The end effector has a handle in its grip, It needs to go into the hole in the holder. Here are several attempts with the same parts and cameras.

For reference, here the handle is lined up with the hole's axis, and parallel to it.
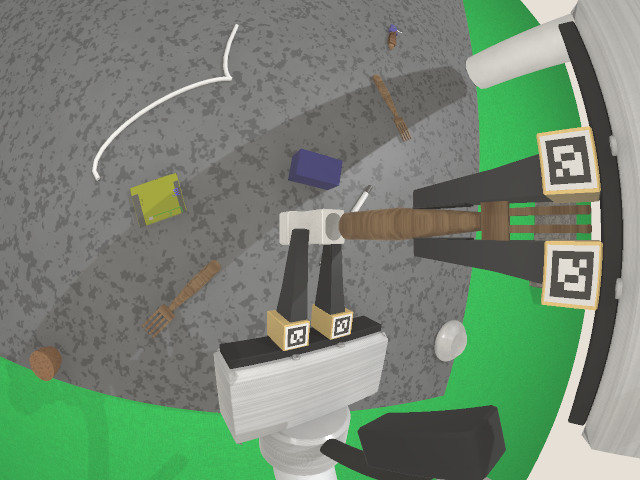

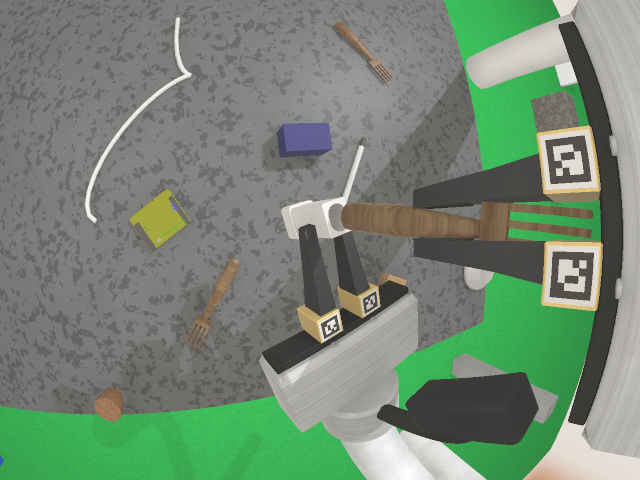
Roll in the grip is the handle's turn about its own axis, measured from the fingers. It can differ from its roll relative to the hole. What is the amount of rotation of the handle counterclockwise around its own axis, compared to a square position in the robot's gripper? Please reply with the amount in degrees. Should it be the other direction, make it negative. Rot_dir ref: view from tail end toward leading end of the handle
0
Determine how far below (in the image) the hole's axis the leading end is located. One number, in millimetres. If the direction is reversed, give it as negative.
-0.5
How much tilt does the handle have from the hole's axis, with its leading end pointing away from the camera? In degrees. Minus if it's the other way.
-1
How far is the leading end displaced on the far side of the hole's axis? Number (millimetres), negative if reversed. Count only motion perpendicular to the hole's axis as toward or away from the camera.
2.4
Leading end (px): (345, 215)

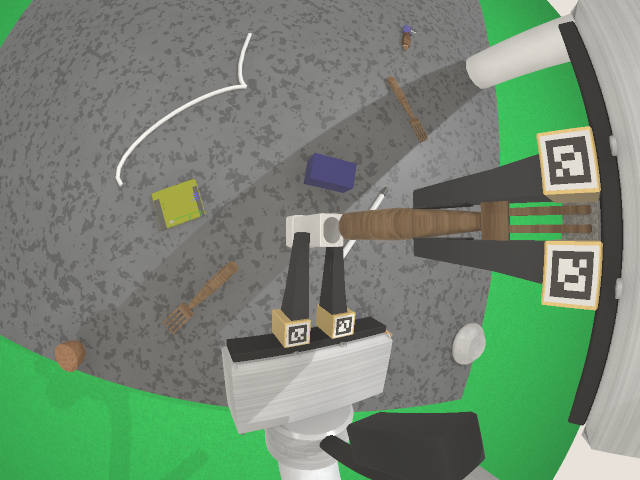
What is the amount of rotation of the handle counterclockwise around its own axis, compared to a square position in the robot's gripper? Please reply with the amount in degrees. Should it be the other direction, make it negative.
0
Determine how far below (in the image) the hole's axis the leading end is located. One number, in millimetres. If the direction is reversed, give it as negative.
-1.8
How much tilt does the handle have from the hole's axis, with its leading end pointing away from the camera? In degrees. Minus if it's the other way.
-6
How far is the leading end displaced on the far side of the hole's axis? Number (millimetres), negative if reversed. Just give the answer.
-1.7
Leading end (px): (343, 226)

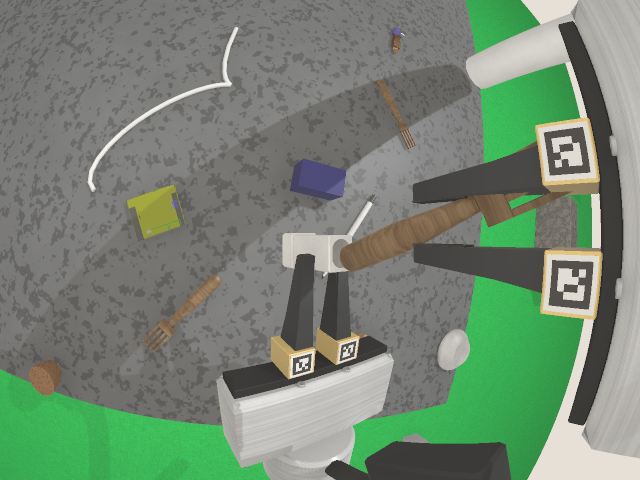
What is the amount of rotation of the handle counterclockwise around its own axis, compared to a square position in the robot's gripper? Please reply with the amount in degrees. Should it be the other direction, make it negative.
19
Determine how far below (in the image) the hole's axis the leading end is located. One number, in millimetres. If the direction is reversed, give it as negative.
3.7
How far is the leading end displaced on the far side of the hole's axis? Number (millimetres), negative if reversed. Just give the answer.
1.9
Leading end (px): (345, 261)

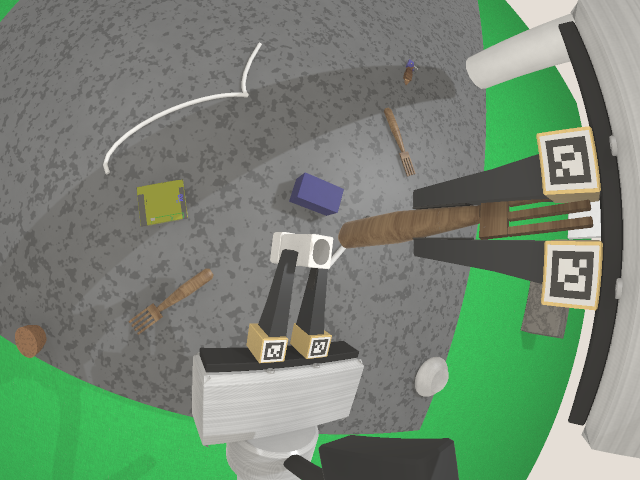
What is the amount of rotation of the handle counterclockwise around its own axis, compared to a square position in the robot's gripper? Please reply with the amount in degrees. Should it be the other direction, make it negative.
-26
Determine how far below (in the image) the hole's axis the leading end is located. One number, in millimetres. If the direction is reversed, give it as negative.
-9.2
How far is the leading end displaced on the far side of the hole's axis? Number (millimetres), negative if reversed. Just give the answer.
0.5
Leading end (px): (343, 235)

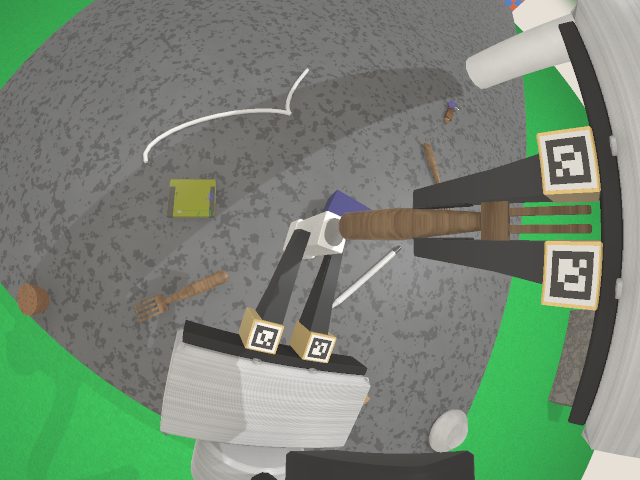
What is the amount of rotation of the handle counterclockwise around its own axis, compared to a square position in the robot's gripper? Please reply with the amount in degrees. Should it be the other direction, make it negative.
-3
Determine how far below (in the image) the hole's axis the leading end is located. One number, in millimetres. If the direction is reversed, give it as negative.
-1.9
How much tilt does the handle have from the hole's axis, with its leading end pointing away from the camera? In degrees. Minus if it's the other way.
-6
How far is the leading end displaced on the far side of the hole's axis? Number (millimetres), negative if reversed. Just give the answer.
3.8
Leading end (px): (343, 226)
